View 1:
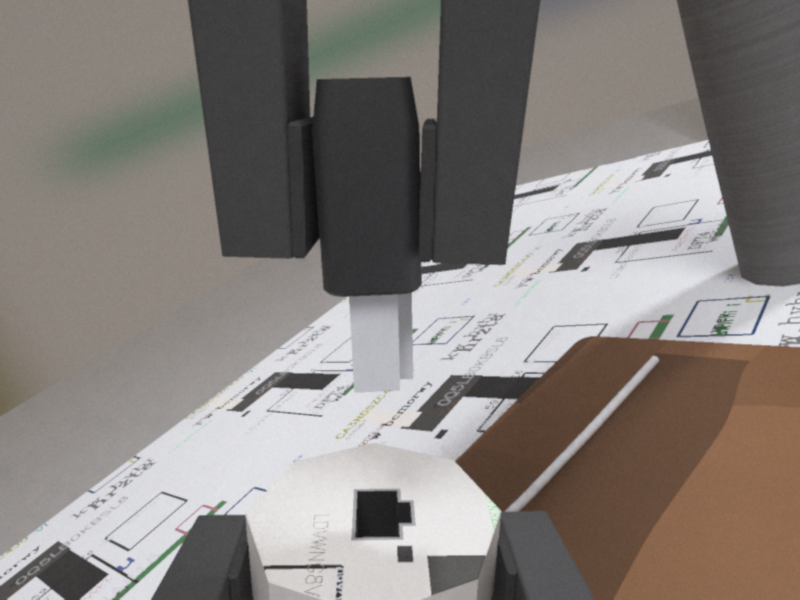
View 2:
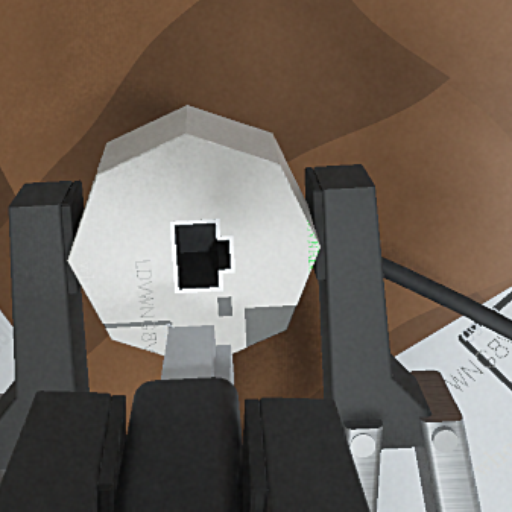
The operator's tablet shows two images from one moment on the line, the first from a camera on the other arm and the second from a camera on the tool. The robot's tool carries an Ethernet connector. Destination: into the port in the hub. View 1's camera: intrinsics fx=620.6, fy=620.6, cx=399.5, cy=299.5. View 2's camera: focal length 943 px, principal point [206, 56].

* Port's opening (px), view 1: [377, 513]
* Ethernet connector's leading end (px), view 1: [376, 374]
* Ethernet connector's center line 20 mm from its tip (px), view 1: [370, 246]
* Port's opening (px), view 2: [197, 256]
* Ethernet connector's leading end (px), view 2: [194, 360]
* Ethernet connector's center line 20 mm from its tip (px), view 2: [186, 449]
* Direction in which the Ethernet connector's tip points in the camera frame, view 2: [0.04, -0.24, 0.97]
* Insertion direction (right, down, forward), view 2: [0.00, -0.23, 0.97]
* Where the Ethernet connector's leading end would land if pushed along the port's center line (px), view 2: [196, 273]
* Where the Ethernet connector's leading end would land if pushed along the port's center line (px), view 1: [375, 525]
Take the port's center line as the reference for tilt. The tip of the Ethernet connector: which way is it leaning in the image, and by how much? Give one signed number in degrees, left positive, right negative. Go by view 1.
-2°
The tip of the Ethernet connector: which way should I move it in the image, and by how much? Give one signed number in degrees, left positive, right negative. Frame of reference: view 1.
2°
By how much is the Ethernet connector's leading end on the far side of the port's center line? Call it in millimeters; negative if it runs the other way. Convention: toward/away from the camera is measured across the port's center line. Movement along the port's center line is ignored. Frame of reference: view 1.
-3
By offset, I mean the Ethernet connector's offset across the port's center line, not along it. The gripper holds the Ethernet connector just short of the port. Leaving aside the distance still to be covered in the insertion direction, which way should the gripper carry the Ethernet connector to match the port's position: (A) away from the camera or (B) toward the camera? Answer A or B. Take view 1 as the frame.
A
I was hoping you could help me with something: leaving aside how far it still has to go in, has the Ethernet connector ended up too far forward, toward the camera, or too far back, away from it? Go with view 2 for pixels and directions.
back
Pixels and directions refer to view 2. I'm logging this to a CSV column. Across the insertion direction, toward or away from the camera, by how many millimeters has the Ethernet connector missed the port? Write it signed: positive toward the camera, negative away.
-3
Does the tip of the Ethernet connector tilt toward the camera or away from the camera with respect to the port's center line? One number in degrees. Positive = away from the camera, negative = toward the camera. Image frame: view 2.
-1
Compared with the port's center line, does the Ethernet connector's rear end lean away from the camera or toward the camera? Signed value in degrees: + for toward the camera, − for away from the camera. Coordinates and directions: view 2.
-1
